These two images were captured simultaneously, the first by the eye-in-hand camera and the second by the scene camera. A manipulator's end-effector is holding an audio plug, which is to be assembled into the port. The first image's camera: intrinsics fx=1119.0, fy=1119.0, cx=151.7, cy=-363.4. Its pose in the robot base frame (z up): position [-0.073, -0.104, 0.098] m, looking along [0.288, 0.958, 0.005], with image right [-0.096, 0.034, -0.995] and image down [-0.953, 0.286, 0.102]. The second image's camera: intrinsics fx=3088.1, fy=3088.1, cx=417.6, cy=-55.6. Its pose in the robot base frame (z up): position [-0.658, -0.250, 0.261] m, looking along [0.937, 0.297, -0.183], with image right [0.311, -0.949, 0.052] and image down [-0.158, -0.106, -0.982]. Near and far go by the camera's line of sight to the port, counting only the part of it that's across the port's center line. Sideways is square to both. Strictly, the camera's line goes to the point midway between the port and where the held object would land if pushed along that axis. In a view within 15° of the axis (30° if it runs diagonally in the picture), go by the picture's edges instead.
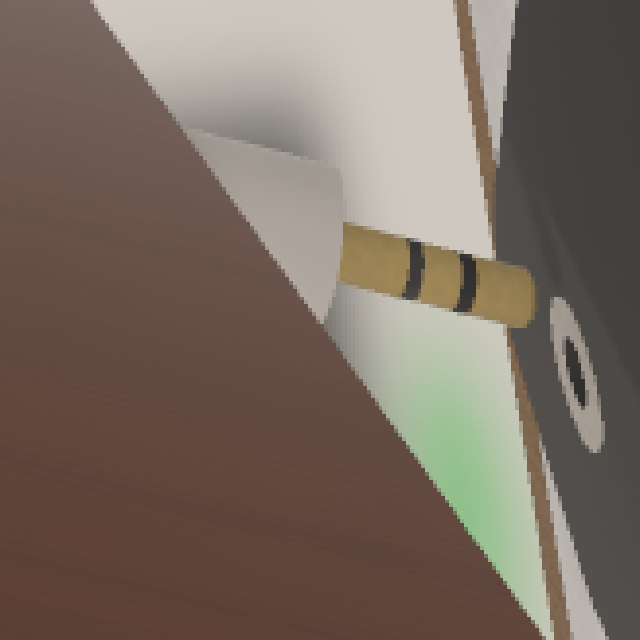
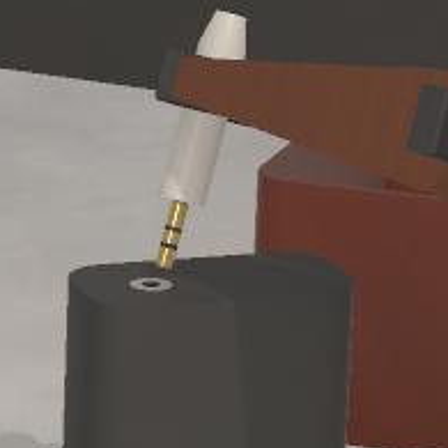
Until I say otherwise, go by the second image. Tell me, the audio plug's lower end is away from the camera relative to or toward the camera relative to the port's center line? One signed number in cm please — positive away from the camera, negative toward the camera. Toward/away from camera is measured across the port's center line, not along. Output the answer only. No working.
0.4
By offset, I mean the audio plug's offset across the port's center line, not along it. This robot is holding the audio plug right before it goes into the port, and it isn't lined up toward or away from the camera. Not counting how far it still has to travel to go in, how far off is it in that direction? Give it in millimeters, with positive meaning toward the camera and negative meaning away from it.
-4 mm
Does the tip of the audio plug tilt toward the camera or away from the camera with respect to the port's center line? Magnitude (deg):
toward, 16 degrees
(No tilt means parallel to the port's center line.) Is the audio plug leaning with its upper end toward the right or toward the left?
Its upper end is leaning toward the right.
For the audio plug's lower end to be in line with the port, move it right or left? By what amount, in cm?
left, 0.2 cm
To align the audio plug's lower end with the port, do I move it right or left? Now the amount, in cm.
left, 0.2 cm
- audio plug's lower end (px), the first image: (529, 300)
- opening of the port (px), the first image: (575, 371)
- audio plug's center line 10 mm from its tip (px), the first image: (380, 262)
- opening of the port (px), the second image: (151, 284)
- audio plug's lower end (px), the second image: (162, 268)
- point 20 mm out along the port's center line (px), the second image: (154, 188)
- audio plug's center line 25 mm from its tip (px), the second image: (195, 149)
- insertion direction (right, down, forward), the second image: [-0.05, 0.98, 0.18]
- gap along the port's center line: 0.2 cm
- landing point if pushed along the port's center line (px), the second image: (162, 279)
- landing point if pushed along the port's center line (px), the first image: (564, 296)
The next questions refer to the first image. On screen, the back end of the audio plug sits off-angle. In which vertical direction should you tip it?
Down
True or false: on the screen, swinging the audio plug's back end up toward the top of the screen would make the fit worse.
True
